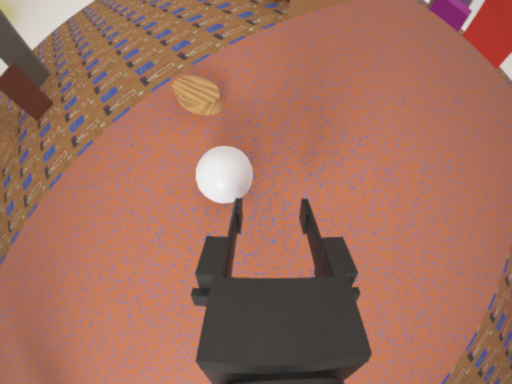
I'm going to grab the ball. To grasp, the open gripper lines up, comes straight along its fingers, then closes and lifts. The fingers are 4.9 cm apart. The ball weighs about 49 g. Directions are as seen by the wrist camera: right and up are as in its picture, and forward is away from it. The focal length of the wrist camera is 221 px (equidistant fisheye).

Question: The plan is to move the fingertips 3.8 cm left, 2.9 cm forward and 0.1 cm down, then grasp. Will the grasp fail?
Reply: Yes.

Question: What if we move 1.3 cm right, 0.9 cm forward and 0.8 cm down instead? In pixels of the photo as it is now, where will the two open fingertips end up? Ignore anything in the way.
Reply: (258, 216) and (312, 216)
